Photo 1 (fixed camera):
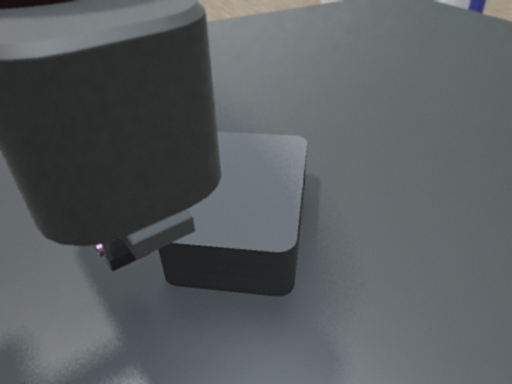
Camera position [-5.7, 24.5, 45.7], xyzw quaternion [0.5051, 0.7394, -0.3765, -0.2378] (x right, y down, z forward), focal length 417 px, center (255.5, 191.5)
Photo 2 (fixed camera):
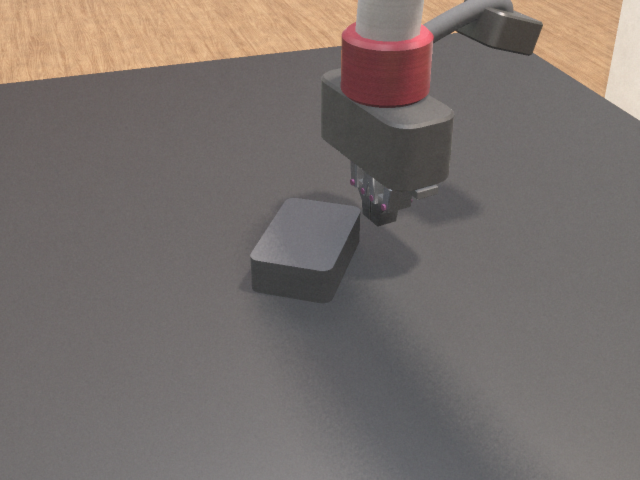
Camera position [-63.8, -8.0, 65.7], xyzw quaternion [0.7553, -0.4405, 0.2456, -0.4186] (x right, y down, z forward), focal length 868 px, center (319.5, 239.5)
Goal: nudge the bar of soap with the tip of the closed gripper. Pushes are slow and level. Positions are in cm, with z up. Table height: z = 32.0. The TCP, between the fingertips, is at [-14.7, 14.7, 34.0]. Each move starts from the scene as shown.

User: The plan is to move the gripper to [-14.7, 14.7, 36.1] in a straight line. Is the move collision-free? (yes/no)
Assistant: yes

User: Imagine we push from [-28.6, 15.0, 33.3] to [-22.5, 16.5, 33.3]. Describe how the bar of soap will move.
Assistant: It slides along with almost no turn.

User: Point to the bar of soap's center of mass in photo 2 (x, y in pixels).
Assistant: [307, 247]

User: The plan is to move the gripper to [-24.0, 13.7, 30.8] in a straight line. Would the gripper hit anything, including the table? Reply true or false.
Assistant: true
